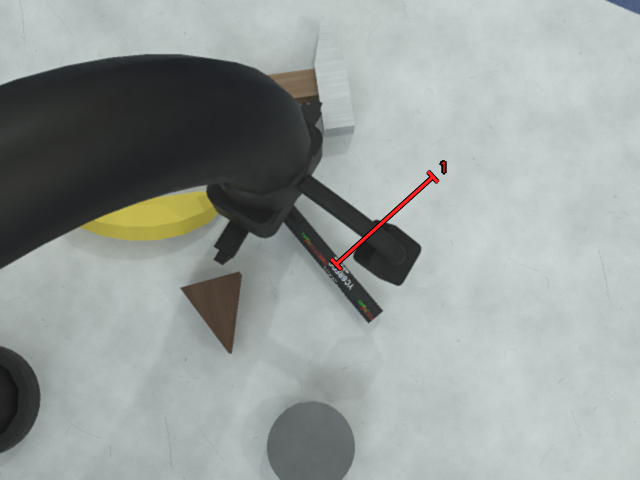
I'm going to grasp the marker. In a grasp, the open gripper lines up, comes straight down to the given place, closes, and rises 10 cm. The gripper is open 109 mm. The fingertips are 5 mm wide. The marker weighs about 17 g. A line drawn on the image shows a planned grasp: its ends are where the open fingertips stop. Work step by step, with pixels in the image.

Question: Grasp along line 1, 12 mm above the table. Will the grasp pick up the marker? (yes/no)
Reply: Open fingertips: (336, 264) and (432, 176)
Way in: a finger hits the marker at (335, 267).
Answer: no
